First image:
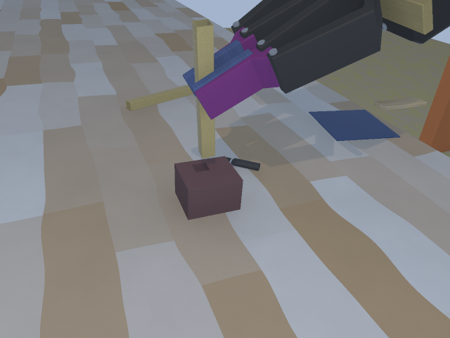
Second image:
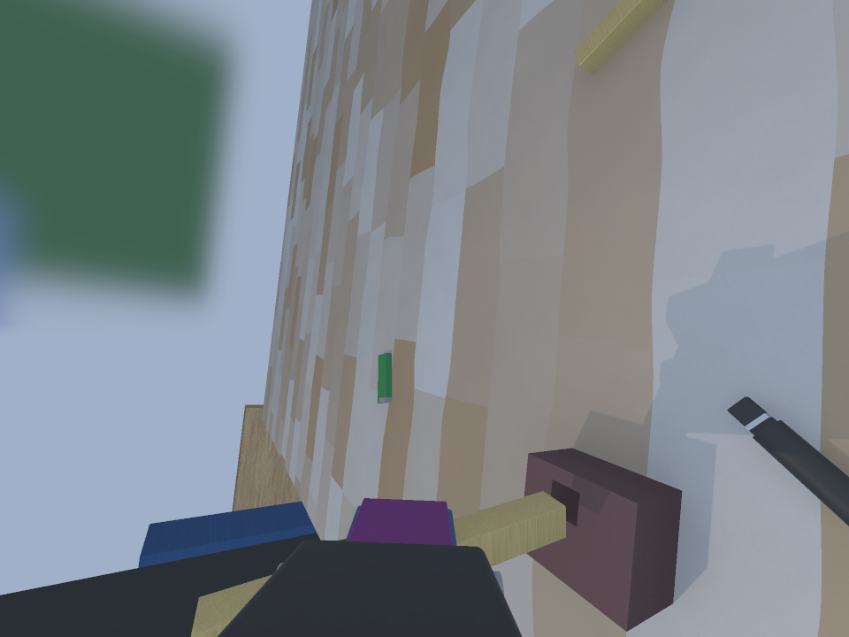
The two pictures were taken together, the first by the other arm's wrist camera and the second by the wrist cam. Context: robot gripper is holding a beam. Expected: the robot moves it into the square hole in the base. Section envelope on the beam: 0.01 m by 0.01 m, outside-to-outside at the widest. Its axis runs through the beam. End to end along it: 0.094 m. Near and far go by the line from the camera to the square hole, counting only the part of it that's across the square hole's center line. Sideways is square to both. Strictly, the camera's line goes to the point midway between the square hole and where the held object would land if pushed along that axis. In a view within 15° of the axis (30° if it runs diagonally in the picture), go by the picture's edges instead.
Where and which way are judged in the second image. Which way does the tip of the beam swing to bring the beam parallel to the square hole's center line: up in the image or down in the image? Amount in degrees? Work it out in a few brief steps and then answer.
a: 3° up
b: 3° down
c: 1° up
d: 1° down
Tip at (553, 513)
50 mm back along its center line: (403, 566)
If it were straight, that would be at (413, 549)
The difference has a component of 14.6 px down in the image
At about 4.86 px/mm, that's 14.6 / 4.86 = 3.0 mm
Its tail end leans asin(3.0 / 50) = 3° that way, so its tip points up in the image
Answer: b
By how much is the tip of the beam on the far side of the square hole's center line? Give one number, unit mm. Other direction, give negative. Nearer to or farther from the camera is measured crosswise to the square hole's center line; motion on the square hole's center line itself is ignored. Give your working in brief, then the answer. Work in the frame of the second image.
The second image: tip at (553, 513), square hole at (564, 502)
The first image: tip at (206, 153), square hole at (200, 167)
Let g be the gap along the axis, d the offset away from the second image's camera, and s the offset downward in the second image
s ≈ 2.3 mm
In the second image it looks 4.2 mm out along the axis: 0.65 g + 0.76 d - 0.01 s = 4.2
In the first image it looks 10.2 mm out along the axis: 0.85 g - 0.42 d - 0.31 s = 10.2
Solving: g = 11.0 mm, d = -3.8 mm
Answer: -3.8
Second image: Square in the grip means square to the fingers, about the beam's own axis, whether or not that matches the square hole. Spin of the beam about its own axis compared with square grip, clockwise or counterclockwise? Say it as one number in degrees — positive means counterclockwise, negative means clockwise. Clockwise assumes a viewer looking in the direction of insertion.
-2
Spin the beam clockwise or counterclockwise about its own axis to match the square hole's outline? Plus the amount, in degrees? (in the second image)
Counterclockwise, 1°
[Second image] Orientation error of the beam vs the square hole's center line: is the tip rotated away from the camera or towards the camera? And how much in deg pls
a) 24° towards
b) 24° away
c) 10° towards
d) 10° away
c
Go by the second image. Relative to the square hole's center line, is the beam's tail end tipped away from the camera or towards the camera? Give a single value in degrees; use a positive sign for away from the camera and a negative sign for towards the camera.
10
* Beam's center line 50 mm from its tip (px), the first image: (204, 92)
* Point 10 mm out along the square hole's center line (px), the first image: (201, 155)
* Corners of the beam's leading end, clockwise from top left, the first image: (198, 150), (211, 147), (215, 155), (202, 158)
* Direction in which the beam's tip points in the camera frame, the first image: [-0.01, 0.74, 0.67]
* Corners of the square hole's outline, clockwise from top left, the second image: (552, 479), (579, 493), (576, 527), (549, 510)
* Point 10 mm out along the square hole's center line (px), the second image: (543, 507)
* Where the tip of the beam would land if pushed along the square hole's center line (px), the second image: (575, 507)
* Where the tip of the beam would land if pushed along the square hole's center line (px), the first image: (206, 166)
